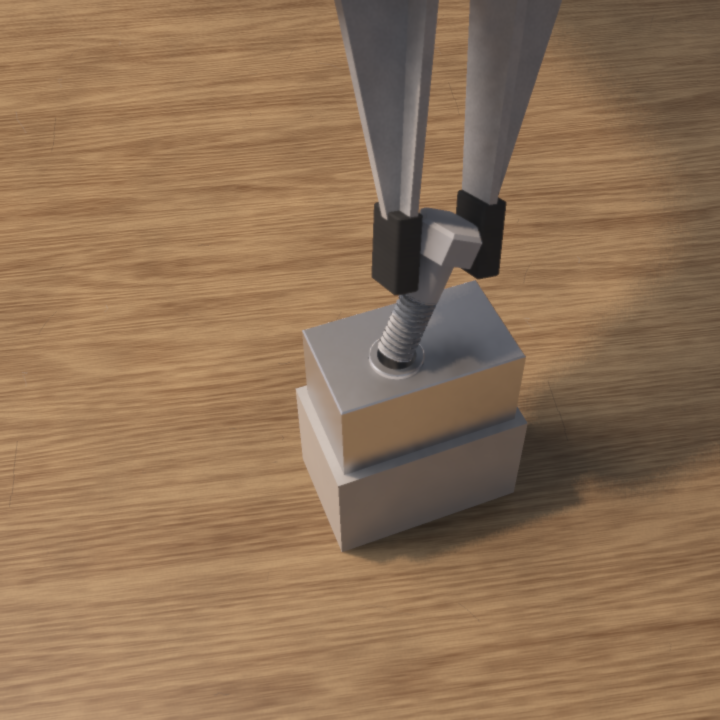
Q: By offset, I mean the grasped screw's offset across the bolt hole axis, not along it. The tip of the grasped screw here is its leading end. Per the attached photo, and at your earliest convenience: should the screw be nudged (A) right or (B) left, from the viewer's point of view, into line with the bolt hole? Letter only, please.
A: A
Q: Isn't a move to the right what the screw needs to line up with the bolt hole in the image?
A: Yes
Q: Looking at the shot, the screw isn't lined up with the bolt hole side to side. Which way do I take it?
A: Right
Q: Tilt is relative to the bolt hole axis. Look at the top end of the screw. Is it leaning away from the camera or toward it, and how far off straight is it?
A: Away from the camera, 22 degrees
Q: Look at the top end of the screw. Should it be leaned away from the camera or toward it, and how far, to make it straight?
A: Toward the camera, 22 degrees
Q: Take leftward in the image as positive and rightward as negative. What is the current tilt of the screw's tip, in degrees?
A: 20°
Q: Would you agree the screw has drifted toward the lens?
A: Yes
